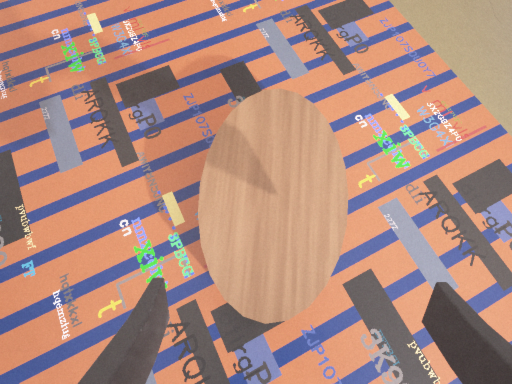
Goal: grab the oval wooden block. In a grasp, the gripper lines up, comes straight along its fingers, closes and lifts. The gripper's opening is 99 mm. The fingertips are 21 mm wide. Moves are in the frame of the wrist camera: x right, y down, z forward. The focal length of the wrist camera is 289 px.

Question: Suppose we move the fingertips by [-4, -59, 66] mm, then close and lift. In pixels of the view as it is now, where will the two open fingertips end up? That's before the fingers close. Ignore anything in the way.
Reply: [193, 160] and [356, 164]

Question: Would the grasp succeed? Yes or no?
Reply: Yes
